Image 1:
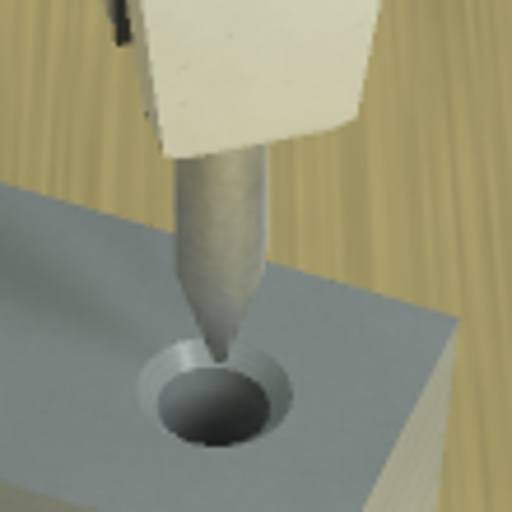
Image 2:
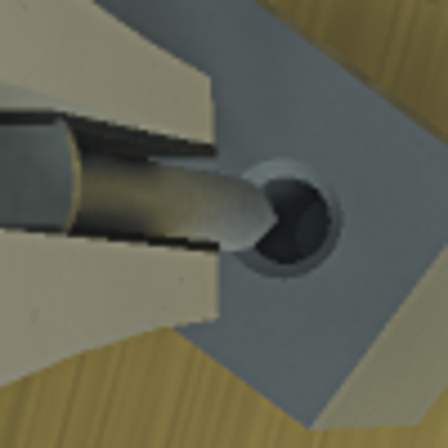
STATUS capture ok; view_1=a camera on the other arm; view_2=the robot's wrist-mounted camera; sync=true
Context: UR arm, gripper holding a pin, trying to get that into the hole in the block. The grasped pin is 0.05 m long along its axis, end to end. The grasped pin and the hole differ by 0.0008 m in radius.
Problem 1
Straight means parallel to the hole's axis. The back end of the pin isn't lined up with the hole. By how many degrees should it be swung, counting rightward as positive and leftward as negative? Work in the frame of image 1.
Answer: +2°

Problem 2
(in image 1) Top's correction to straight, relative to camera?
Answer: 3° away from the camera.

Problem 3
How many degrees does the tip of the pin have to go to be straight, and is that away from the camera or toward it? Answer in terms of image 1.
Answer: 3°, toward the camera
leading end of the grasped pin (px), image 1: (219, 359)
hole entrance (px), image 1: (214, 391)
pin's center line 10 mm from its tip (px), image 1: (220, 247)
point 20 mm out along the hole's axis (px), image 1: (230, 152)
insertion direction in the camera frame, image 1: [-0.05, 0.77, 0.64]
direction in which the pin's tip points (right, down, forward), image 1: [0.00, 0.73, 0.68]
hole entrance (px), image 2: (282, 219)
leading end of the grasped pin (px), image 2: (272, 218)
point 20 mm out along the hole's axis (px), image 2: (202, 194)
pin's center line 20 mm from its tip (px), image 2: (173, 205)
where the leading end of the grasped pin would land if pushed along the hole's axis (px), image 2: (283, 222)
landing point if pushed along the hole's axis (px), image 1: (216, 394)
